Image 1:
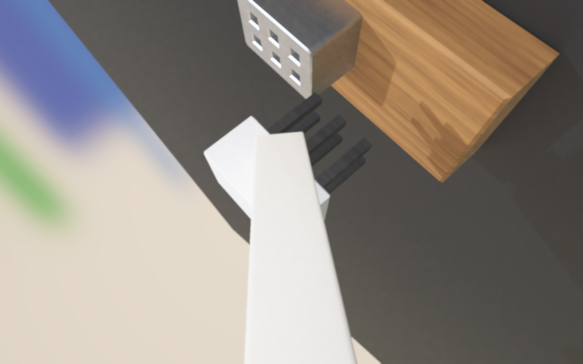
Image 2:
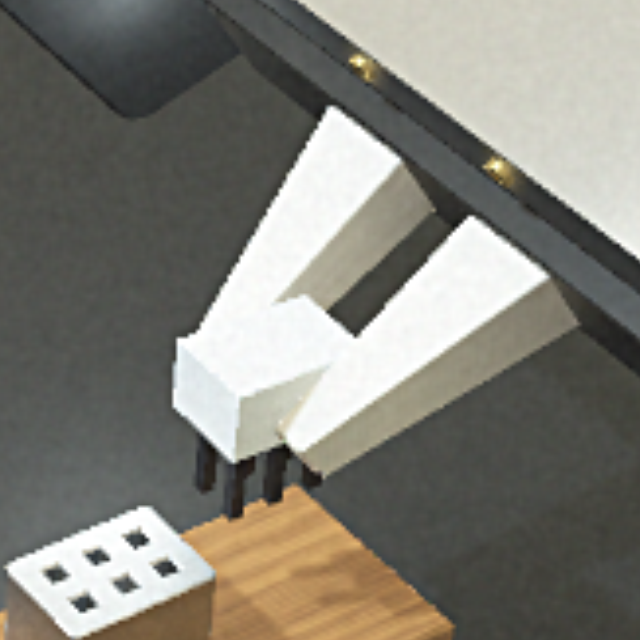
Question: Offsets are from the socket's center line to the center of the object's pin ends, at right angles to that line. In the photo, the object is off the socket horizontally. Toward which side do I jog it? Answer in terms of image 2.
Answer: The left side
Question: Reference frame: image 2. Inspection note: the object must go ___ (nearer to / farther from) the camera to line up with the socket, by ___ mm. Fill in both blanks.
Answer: Nearer to, 19 mm
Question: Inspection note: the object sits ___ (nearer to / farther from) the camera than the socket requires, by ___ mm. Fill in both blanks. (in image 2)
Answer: Farther from, 19 mm
